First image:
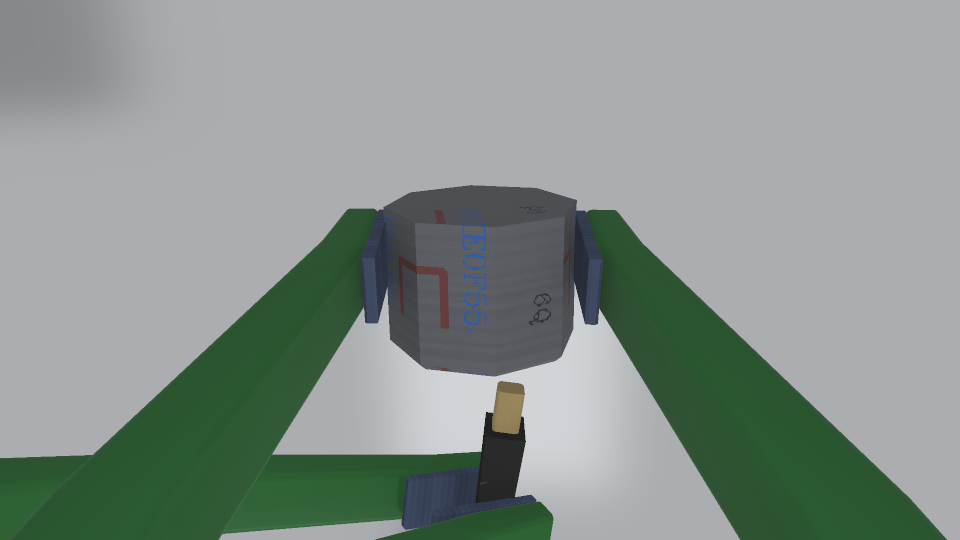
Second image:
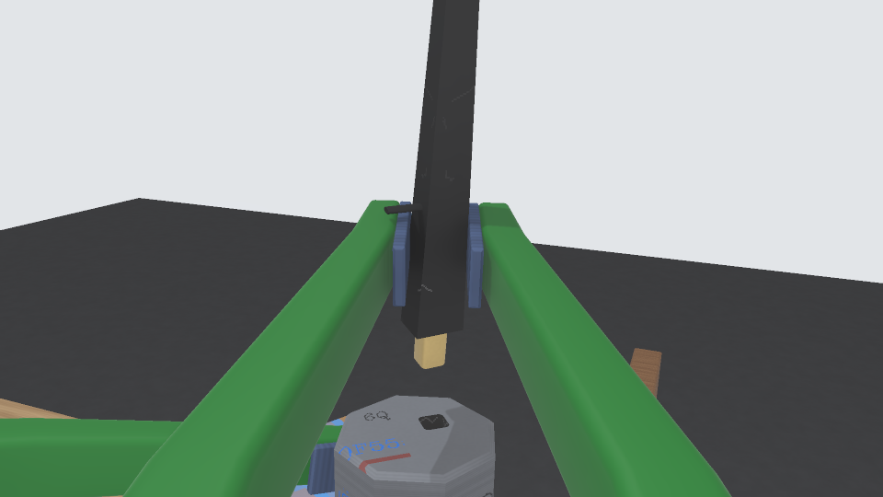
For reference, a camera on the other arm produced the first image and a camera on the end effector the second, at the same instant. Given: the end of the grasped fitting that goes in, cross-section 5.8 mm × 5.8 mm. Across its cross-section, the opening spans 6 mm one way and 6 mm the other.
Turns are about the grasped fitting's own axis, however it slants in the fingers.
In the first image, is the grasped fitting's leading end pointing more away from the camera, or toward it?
toward
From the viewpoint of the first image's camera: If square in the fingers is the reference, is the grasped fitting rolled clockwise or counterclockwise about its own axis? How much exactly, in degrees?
clockwise, 27°
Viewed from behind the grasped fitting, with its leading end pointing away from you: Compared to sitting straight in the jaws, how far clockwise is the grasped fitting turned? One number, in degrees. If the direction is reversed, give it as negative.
-27
